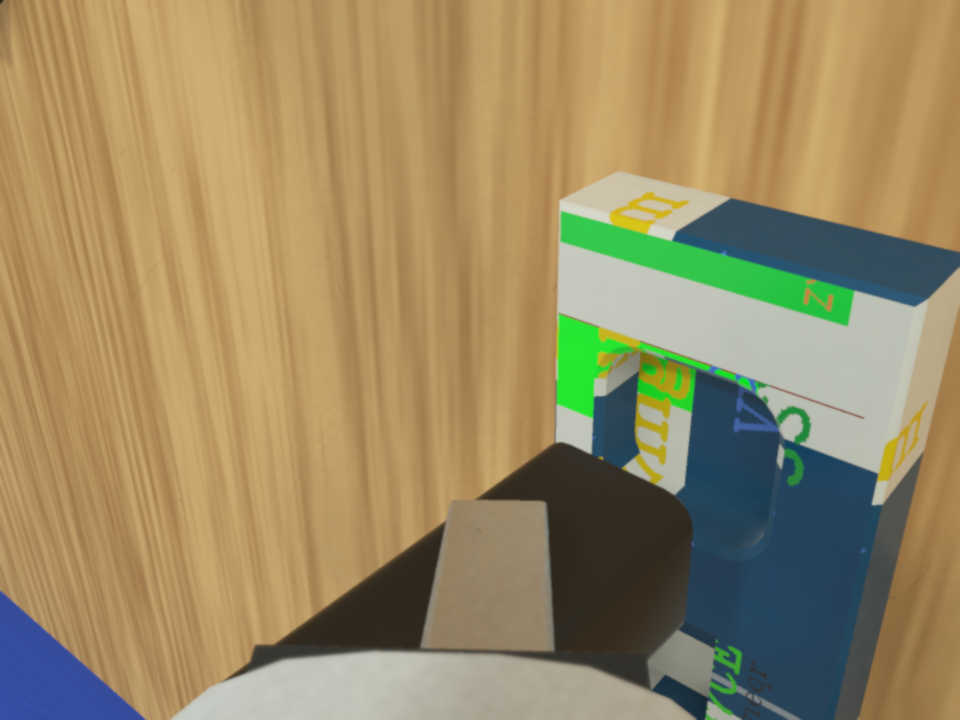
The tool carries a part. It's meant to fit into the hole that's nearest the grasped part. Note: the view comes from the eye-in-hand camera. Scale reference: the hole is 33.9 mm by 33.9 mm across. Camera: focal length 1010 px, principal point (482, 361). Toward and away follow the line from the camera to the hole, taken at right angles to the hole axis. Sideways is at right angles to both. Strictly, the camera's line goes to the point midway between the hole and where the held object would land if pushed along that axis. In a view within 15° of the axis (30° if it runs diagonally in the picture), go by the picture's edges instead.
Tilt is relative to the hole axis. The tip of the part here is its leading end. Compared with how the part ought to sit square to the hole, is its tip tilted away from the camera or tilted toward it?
Toward it
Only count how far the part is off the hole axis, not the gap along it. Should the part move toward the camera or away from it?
away
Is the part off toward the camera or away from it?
toward
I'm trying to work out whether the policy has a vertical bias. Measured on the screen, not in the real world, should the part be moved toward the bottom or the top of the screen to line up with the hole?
Top
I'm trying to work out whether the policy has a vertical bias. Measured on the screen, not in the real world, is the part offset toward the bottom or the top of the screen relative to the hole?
Bottom
